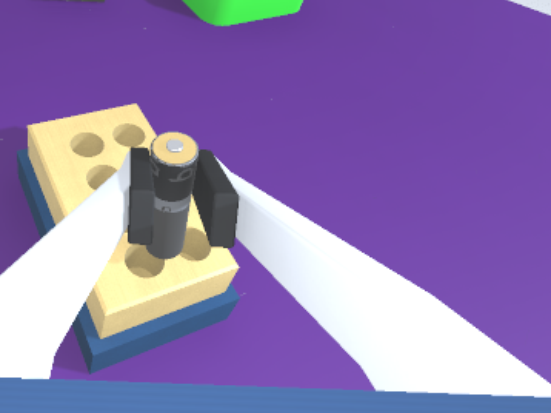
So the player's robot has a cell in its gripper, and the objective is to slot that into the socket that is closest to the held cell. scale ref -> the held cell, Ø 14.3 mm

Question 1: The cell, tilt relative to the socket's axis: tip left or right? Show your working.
Tip at x=163, y=243
50 mm back along its center line: x=174, y=147
If it were straight, that would be at x=194, y=151
The difference has a component of 19.8 px left
At about 3.43 px/mm, that's 19.8 / 3.43 = 5.8 mm
Its tail end leans asin(5.8 / 50) = 7° that way, so its tip points right
Answer: right
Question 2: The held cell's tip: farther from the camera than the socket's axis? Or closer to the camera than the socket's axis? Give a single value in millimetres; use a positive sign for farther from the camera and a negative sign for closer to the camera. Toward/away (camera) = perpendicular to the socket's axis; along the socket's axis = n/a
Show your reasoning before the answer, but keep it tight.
Tip at x=163, y=243, socket at x=144, y=259
Gap along the axis ≈ 10.2 mm
Pushed straight in, it lands at x=159, y=257
Its miss has a component of 6.6 px farther from the camera
Scale that way ≈ 2.27 px/mm
Offset = 6.6 / 2.27 = 2.9 mm
Answer: 2.9
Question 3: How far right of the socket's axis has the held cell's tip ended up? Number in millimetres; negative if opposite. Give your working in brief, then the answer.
Tip at x=163, y=243, socket at x=144, y=259
Gap along the axis ≈ 10.2 mm
Pushed straight in, it lands at x=159, y=257
Its miss has a component of 13.3 px right
Scale that way ≈ 2.64 px/mm
Offset = 13.3 / 2.64 = 5.0 mm
Answer: 5.0
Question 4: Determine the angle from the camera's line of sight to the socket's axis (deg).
32
